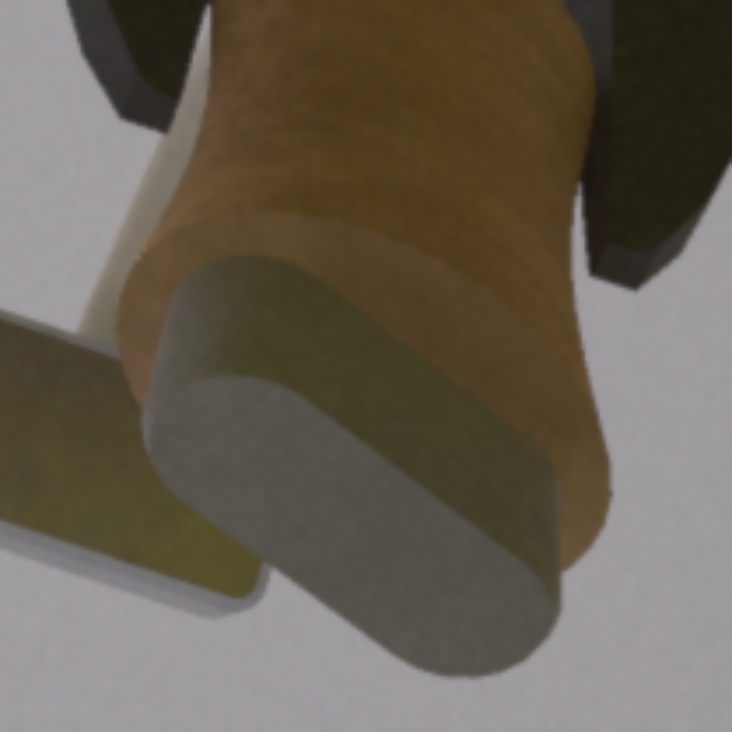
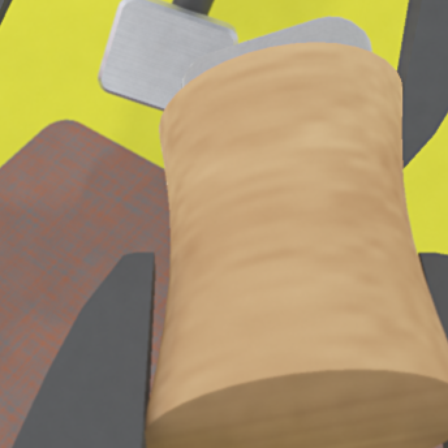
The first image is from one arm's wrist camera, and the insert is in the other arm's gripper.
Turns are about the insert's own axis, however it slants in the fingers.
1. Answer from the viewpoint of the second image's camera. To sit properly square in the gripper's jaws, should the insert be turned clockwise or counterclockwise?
Clockwise
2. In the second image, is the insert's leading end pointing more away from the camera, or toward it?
Away
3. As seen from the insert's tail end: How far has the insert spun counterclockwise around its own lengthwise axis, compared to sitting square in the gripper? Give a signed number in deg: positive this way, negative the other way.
22
